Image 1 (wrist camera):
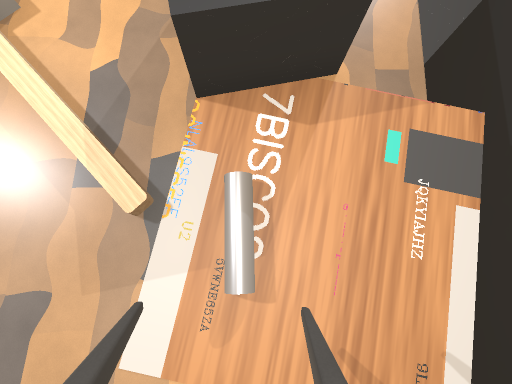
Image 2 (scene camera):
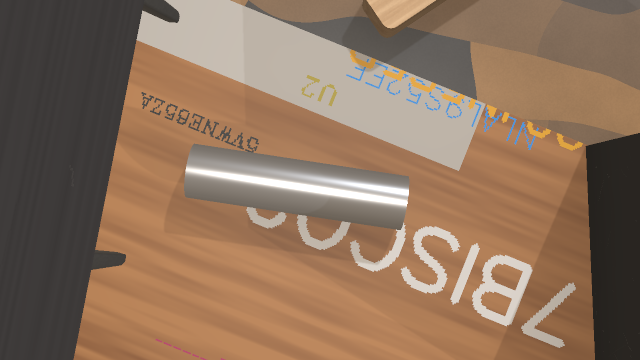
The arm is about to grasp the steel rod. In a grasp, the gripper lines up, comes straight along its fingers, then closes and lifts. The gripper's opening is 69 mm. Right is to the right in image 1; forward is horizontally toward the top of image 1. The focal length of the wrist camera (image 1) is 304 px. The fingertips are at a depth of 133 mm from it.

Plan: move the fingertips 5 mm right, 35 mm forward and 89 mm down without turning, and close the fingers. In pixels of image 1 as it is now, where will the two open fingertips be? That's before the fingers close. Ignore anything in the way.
(193, 238) and (285, 241)

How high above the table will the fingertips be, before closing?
20 mm

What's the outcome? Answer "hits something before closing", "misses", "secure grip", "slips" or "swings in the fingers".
slips

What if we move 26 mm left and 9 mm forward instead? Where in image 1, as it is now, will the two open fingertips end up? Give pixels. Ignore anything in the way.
(85, 284) and (242, 290)

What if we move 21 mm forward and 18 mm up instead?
(132, 255) and (307, 262)
